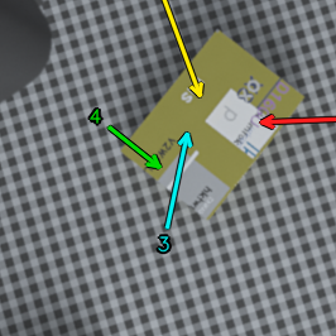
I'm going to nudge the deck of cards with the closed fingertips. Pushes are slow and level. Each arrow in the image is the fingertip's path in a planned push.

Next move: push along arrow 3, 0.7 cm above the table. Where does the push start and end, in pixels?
From (167, 227) to (187, 134)

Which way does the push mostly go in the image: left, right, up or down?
up

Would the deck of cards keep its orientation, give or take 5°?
No.
